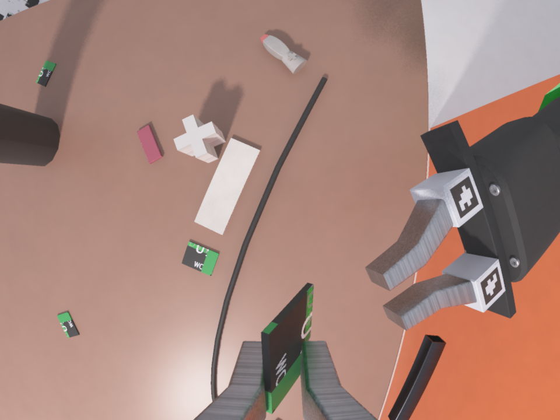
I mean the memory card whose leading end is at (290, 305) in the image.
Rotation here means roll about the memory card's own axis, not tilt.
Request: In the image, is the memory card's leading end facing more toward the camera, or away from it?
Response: Toward
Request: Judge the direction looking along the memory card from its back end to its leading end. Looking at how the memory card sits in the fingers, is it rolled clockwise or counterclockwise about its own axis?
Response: Counterclockwise
